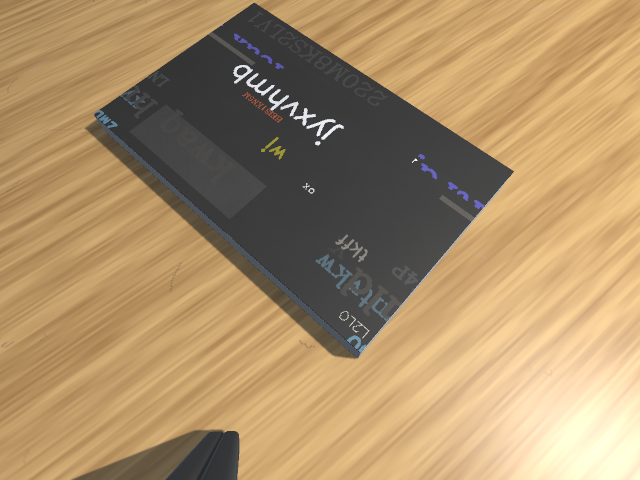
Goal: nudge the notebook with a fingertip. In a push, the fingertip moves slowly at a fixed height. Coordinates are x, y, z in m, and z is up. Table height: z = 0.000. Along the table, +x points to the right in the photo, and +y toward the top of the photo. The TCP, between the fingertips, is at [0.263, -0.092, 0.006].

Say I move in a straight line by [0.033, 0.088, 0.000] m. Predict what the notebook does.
It slides, and turns counterclockwise by about 25° (seen from above).

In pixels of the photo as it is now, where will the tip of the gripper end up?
[338, 167]

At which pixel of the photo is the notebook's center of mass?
[297, 151]

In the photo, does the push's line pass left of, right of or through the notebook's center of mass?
Right of it

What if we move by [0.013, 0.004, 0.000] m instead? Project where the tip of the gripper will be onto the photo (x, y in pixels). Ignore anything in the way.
[272, 424]

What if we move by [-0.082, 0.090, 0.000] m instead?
[20, 163]

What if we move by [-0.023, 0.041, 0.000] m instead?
[164, 293]
